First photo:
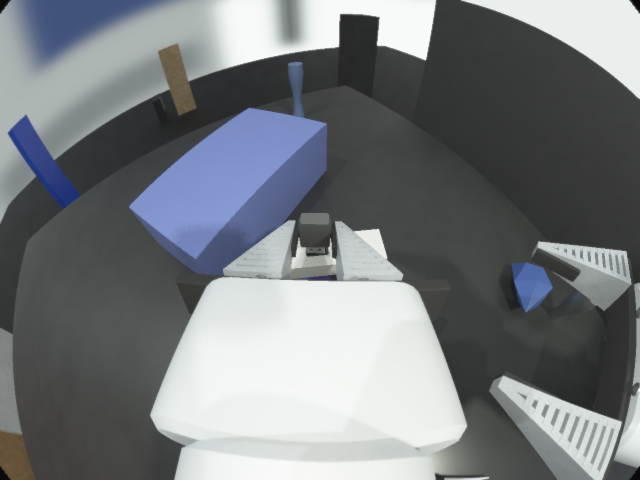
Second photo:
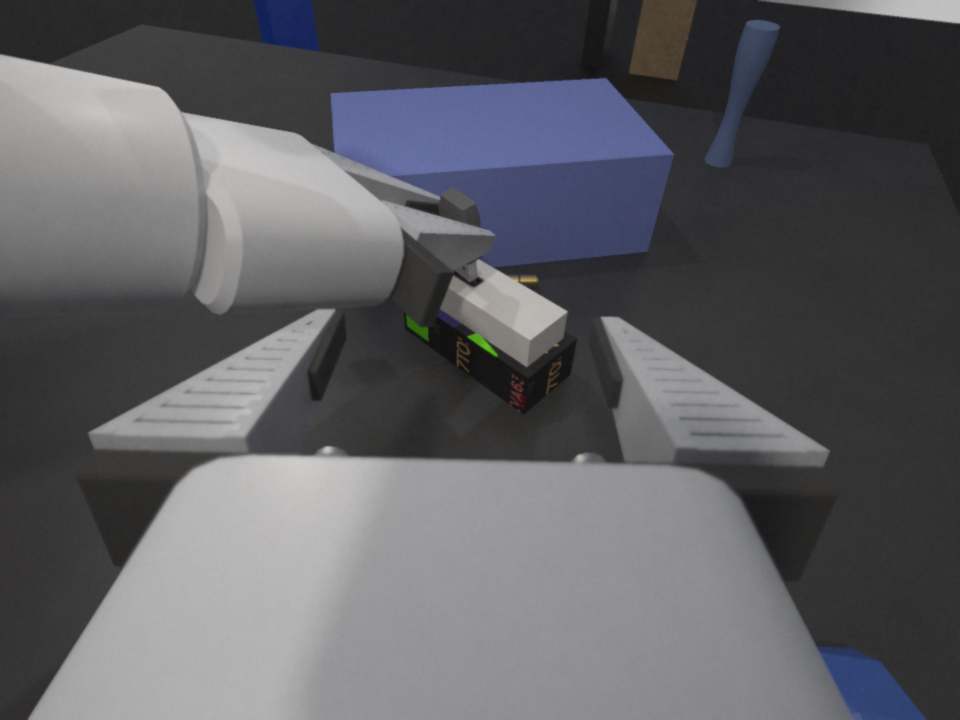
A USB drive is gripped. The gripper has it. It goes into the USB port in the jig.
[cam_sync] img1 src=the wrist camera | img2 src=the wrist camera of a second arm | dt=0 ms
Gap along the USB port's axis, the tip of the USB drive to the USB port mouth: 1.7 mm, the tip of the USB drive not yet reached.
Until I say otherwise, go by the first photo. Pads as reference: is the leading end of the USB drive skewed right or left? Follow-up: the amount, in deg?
Right, 1°

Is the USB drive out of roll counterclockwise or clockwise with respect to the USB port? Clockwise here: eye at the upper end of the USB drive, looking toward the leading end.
Clockwise

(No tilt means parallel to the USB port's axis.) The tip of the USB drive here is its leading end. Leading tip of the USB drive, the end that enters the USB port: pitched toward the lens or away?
Away

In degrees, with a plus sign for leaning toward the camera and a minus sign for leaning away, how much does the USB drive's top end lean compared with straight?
+7°

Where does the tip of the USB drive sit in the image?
(315, 250)

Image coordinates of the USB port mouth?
(317, 251)

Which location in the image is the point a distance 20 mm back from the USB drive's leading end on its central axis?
(315, 235)

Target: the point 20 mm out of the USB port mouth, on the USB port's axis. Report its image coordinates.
(316, 233)

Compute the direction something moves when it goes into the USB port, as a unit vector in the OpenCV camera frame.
[0.01, 0.56, 0.83]

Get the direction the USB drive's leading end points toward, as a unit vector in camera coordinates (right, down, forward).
[-0.01, 0.46, 0.89]

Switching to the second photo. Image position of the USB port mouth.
(467, 276)

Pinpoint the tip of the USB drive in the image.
(465, 273)

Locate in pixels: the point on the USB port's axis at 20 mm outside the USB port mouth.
(467, 237)

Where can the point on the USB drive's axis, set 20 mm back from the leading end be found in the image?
(461, 235)

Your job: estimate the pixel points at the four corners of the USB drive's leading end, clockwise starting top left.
(452, 268), (460, 263), (477, 277), (469, 282)

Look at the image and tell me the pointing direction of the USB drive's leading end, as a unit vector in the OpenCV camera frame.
[0.05, 0.63, 0.77]

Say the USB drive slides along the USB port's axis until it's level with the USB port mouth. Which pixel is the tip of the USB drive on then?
(465, 276)

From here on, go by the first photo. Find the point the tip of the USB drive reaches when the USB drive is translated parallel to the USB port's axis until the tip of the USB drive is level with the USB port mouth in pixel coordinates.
(315, 251)
